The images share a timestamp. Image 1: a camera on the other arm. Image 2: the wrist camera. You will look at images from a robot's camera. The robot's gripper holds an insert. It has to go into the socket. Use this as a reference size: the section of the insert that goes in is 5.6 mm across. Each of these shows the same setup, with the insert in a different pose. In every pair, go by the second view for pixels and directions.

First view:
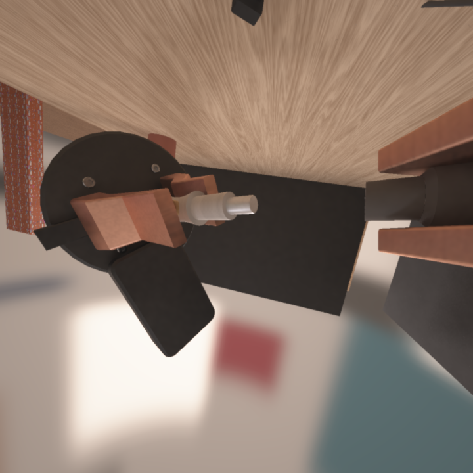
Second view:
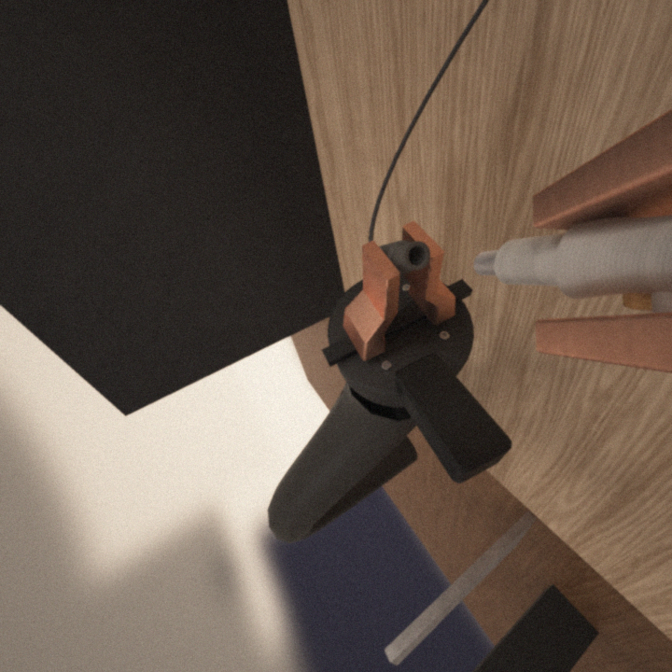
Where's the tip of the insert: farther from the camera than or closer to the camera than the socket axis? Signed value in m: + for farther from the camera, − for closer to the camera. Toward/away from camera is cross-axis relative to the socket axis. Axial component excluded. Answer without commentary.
+0.0020

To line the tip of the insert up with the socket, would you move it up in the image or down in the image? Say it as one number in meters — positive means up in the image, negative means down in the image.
+0.0036

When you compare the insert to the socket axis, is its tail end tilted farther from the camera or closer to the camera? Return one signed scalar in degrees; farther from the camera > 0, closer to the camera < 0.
0.0

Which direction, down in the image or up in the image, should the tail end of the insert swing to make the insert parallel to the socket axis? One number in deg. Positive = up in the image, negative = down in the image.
0.0
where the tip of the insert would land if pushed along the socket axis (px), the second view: (423, 266)
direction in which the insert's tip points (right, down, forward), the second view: [-0.20, -0.22, 0.95]

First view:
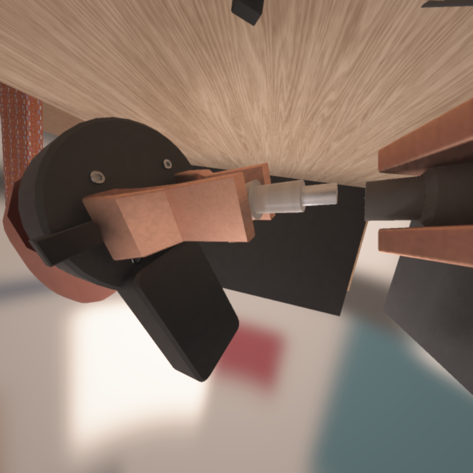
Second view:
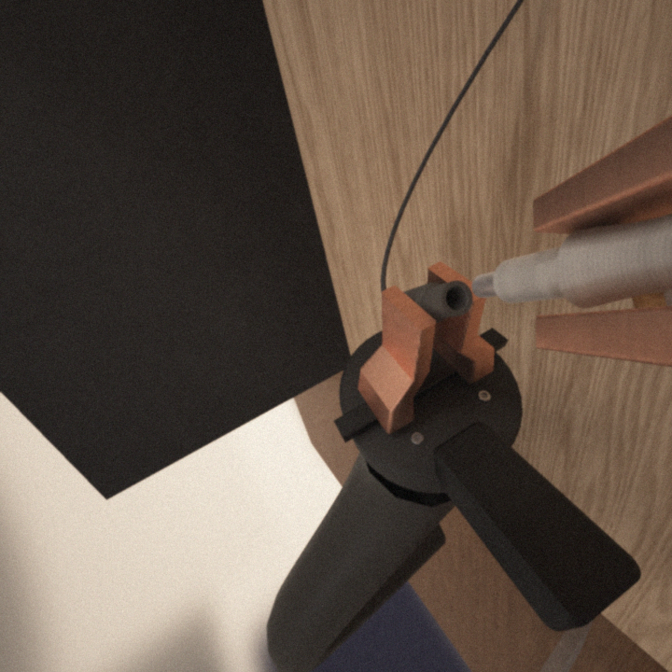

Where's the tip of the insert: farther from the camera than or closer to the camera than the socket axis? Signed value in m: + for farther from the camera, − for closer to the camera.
+0.0024

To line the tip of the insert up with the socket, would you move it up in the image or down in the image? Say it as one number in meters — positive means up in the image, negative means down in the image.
-0.0016

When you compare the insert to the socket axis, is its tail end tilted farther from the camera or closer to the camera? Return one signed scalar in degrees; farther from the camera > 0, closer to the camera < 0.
+0.5

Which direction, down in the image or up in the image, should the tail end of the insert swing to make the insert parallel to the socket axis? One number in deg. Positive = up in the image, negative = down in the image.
+2.7
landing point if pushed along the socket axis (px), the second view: (463, 290)
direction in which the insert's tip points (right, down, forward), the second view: [-0.22, -0.05, 0.97]

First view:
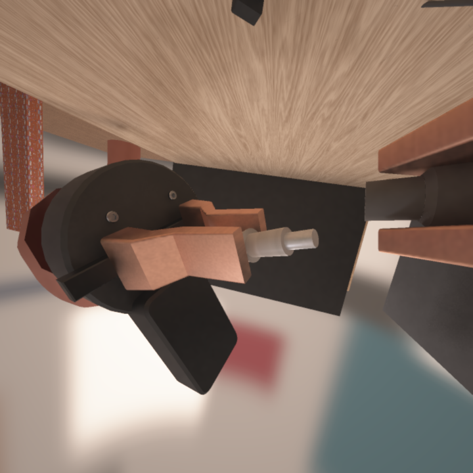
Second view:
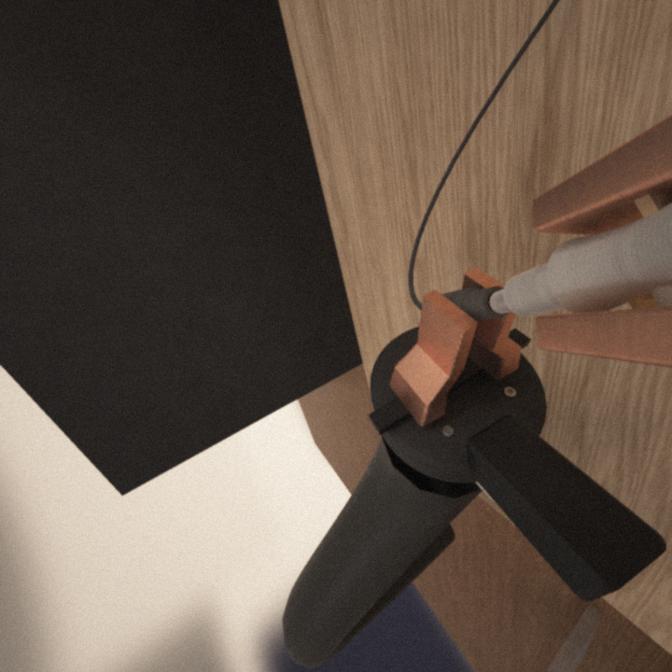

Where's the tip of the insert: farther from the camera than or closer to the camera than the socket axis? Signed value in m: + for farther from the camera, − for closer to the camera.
-0.0098

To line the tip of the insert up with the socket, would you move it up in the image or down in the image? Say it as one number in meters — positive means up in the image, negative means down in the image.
+0.0002

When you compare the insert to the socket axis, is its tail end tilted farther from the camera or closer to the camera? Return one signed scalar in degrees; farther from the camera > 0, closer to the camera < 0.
-10.9

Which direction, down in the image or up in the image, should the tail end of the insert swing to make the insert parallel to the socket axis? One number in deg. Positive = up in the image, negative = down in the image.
-5.5
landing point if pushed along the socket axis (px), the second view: (468, 307)
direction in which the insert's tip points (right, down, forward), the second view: [0.01, 0.06, 1.00]

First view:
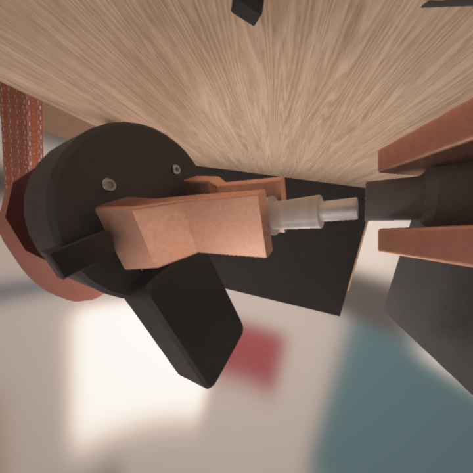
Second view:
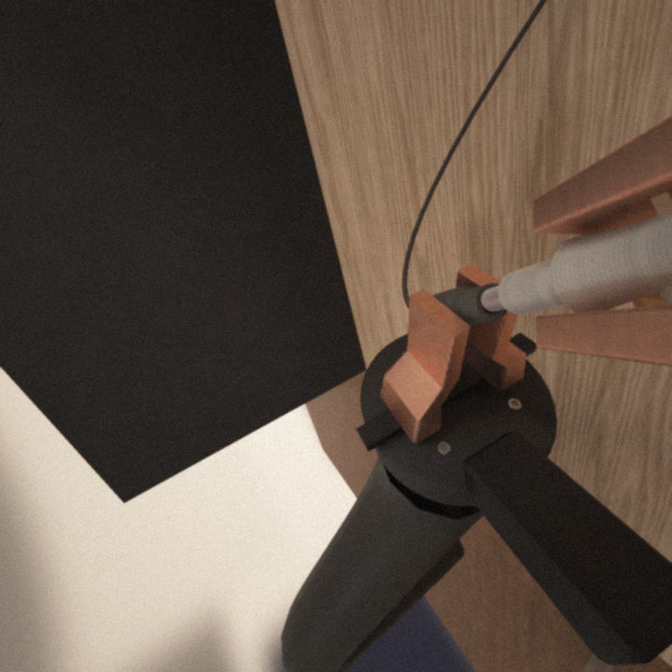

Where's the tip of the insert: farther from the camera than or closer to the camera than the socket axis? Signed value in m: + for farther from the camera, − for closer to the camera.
-0.0017

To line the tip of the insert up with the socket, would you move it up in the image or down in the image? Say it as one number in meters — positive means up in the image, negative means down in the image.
-0.0005

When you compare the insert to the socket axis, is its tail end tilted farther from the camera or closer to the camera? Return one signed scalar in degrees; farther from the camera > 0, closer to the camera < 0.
-3.4

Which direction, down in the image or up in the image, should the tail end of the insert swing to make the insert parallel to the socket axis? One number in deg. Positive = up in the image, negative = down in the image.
-2.6
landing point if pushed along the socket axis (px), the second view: (486, 300)
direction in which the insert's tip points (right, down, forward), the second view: [-0.10, 0.04, 0.99]
